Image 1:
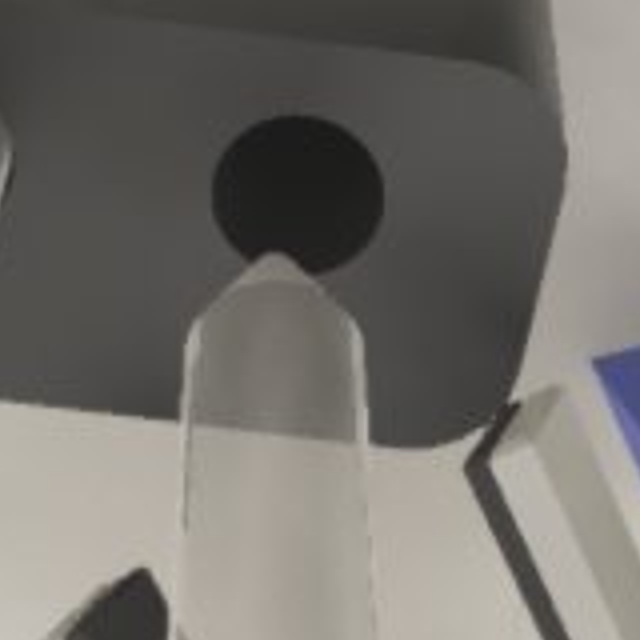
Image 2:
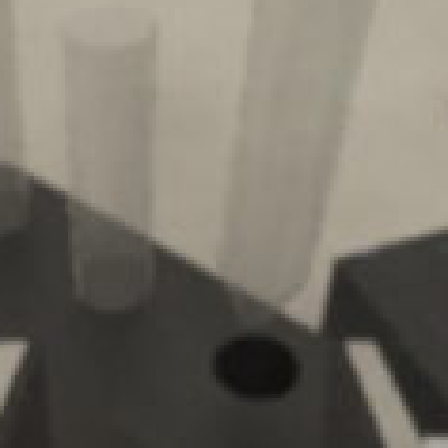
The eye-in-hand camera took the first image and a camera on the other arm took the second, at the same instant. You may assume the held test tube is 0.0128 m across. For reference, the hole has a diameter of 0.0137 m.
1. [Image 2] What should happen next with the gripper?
Tilt the held test tube's tail end 2.7° left, pivoting on its tip. Shift the held test tube 2 mm right. Then push it straight in.
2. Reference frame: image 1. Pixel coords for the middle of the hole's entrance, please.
(297, 198)
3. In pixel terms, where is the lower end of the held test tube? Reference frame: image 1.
(274, 272)
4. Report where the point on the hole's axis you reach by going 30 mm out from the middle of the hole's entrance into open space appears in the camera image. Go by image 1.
(278, 426)
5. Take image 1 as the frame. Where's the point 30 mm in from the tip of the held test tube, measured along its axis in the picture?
(274, 525)
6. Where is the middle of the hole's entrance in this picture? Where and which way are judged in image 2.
(256, 366)
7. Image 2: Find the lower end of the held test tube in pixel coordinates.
(252, 321)
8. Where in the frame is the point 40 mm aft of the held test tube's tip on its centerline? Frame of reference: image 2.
(298, 83)
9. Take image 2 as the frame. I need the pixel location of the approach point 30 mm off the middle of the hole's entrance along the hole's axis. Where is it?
(278, 210)
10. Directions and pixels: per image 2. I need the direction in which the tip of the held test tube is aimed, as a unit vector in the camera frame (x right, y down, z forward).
[-0.08, 0.64, 0.76]
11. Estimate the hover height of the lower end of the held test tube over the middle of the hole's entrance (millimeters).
10 mm
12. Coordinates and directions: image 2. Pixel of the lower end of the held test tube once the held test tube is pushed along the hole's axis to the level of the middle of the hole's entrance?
(246, 366)
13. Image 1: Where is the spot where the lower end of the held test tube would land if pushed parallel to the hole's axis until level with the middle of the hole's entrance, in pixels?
(280, 207)
